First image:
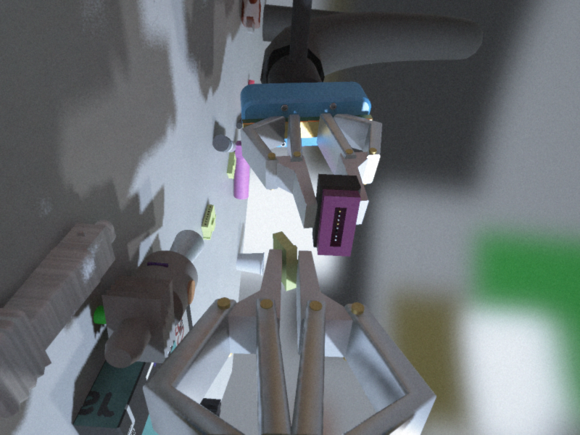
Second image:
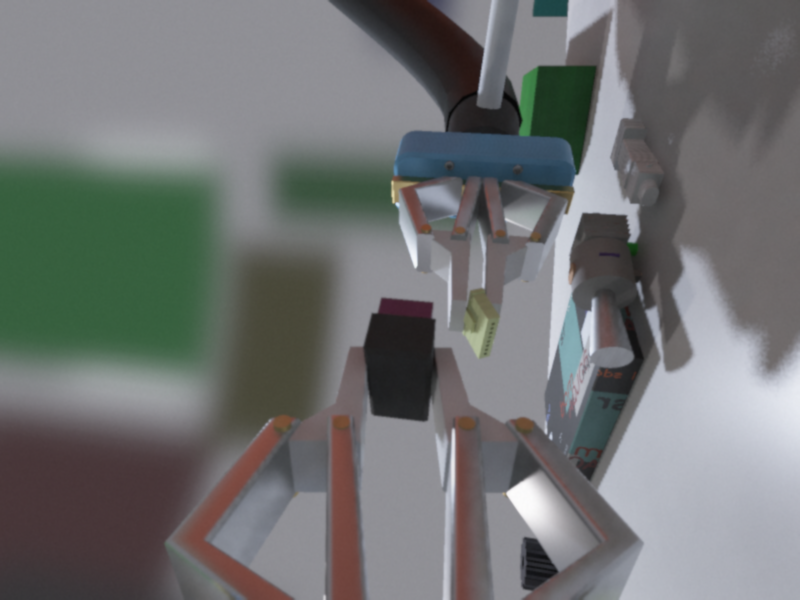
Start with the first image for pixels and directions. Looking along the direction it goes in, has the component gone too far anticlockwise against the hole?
Yes

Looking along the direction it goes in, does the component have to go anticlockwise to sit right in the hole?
No

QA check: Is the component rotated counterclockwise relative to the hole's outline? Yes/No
Yes

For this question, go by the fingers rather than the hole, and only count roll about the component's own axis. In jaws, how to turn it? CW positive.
+3°

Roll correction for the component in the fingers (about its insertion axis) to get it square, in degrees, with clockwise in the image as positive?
3°

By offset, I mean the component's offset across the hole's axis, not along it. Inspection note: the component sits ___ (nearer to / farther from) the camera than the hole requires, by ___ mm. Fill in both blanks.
Farther from, 4.9 mm

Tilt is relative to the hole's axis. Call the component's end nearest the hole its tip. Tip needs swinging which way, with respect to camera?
Away from the camera.

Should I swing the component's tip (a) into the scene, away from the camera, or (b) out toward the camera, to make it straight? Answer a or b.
a

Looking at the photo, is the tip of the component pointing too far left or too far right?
It's pointing too far left.

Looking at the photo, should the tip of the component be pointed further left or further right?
It should be pointed further right.

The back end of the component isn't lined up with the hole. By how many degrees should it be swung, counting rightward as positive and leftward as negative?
-26°

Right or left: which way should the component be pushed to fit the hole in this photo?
It should be pushed to the right.

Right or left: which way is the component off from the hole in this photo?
It's off to the left.

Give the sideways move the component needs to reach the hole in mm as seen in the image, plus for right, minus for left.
+31.3 mm
